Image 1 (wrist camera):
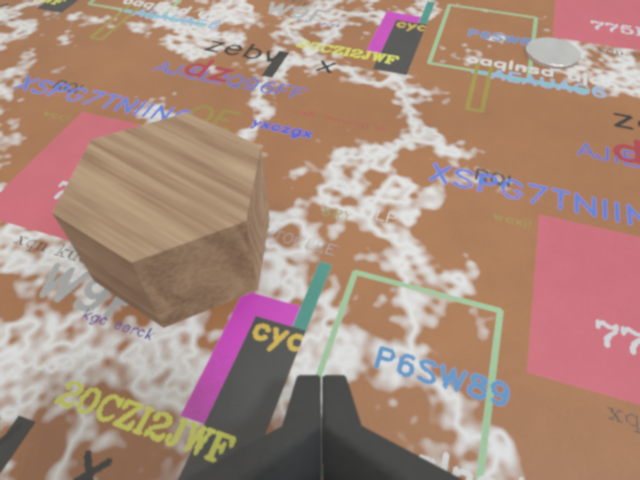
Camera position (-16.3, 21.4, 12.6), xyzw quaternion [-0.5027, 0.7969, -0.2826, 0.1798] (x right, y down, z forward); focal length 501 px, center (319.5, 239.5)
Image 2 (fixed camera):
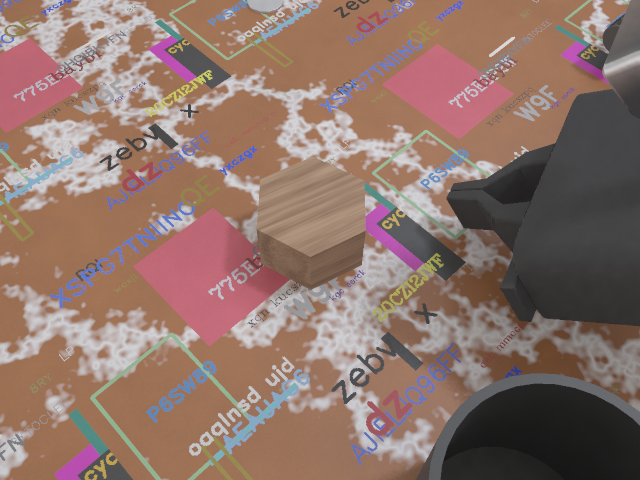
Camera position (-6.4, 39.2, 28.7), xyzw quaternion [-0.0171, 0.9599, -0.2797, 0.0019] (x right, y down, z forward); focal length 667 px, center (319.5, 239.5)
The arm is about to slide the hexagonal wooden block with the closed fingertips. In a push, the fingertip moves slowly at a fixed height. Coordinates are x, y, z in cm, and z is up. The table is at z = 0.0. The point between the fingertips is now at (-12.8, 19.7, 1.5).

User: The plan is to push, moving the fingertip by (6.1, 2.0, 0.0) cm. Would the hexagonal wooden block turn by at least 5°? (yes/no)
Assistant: yes

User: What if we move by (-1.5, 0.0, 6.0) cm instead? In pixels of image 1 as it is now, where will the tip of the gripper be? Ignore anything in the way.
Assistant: (381, 354)
